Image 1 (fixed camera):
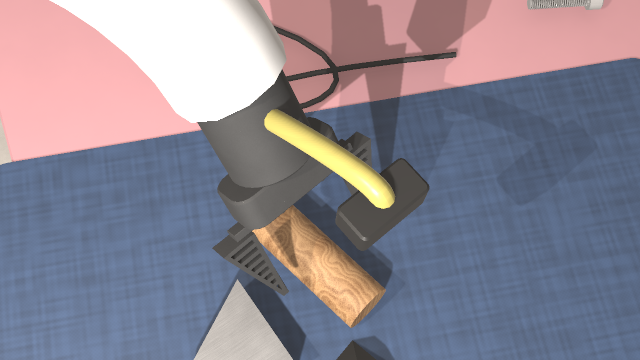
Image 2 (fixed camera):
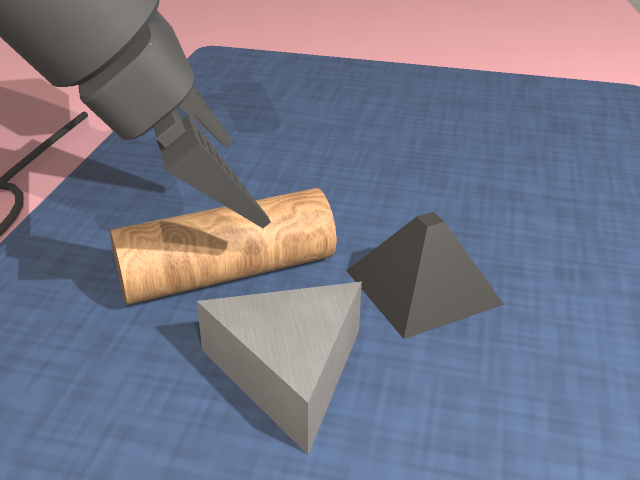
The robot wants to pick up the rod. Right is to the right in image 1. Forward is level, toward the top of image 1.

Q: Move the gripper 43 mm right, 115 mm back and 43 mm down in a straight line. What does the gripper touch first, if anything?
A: Nothing
